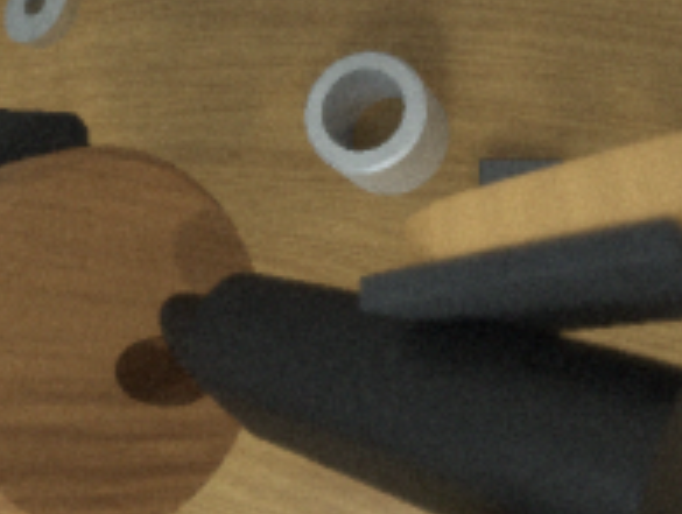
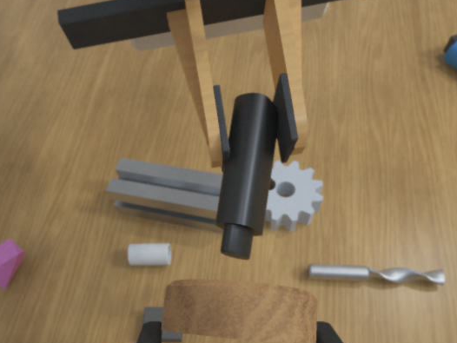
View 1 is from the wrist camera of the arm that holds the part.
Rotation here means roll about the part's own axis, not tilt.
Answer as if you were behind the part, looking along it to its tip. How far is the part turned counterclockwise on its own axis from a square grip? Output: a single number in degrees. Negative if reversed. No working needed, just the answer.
-31
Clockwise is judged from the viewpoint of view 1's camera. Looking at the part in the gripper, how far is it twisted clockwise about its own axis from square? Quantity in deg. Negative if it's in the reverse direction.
+31
